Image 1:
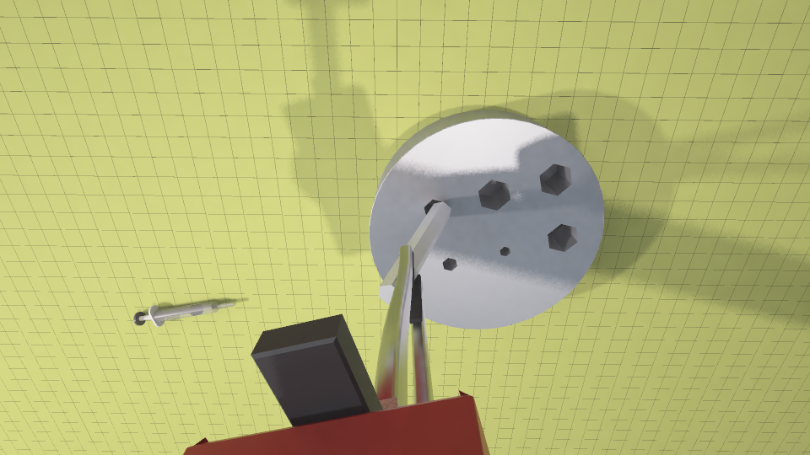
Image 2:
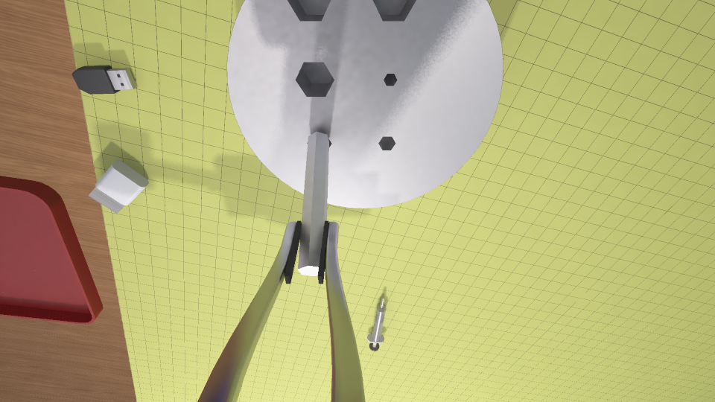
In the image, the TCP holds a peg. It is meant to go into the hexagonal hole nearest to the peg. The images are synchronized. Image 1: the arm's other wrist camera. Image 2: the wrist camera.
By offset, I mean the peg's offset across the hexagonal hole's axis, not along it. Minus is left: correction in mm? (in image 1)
-3.9 mm
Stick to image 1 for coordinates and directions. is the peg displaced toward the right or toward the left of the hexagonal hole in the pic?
toward the right
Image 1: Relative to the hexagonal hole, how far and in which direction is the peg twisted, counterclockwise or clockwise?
It's twisted 23° clockwise.
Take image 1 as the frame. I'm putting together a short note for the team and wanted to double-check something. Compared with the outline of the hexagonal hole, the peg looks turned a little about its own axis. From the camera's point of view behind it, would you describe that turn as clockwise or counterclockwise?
Clockwise
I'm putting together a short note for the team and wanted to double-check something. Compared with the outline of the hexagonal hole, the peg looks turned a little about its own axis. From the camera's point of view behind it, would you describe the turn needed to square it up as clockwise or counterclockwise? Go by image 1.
Counterclockwise
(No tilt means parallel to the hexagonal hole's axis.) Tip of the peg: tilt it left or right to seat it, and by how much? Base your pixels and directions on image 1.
Left by 21°
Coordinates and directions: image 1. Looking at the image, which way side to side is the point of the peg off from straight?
Right
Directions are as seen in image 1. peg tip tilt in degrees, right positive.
21
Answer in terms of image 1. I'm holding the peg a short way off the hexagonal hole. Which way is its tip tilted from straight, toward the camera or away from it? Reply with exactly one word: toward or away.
toward
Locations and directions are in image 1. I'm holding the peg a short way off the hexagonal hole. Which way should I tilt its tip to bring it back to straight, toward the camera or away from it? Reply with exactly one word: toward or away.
away
